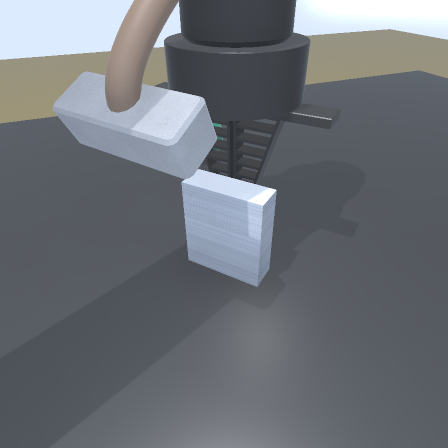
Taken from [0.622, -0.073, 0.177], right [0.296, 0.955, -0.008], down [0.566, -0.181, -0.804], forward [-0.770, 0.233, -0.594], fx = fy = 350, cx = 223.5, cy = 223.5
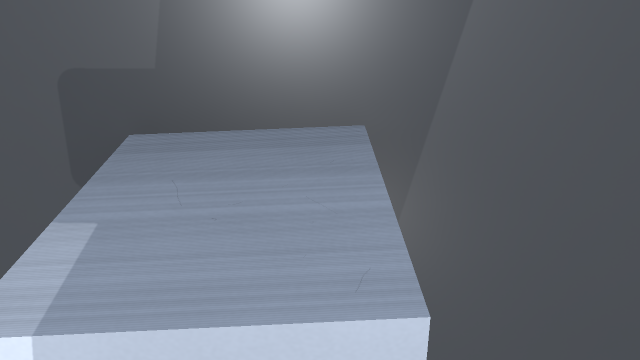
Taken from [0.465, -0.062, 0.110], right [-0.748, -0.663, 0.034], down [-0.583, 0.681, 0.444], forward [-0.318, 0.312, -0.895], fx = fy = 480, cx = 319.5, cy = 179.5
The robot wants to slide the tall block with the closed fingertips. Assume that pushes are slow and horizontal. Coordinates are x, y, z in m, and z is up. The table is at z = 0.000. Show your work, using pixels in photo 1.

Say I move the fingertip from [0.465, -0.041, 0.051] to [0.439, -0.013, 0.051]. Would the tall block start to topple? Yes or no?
Center of mass: [228, 228]
Path: [198, 235] to [230, 203]
The push is 0.051 m up, and the edge of the base is 0.010 m past the center of mass.
Tipping takes table friction over about 0.2, and most tables have more.
Answer: Yes
